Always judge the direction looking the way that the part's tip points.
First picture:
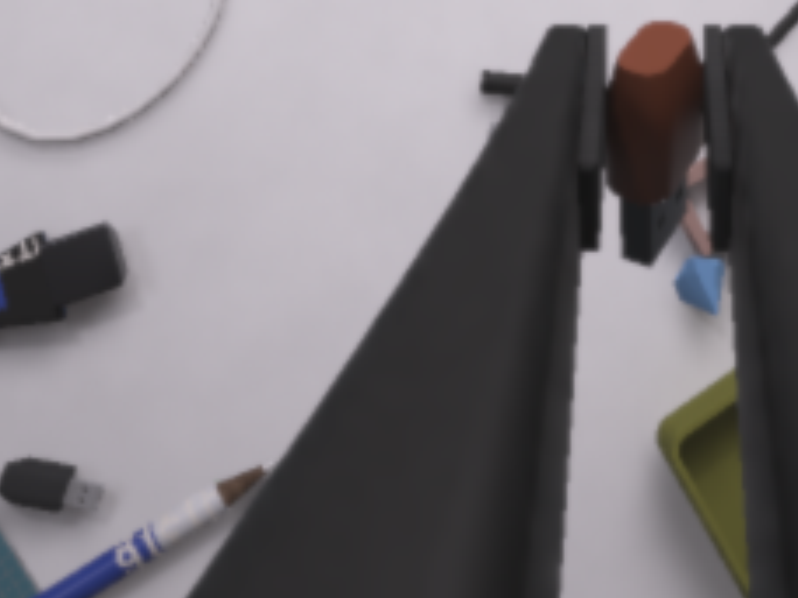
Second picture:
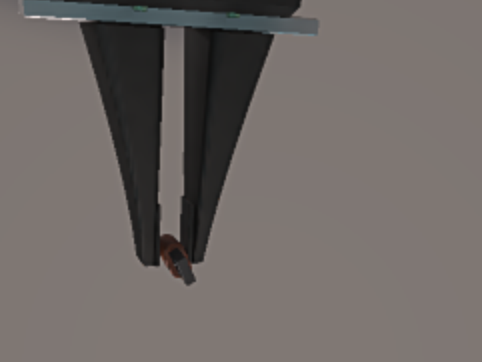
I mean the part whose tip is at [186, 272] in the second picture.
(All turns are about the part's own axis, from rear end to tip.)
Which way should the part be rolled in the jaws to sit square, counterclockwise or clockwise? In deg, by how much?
Counterclockwise, 26°

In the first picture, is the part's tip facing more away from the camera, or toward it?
Away
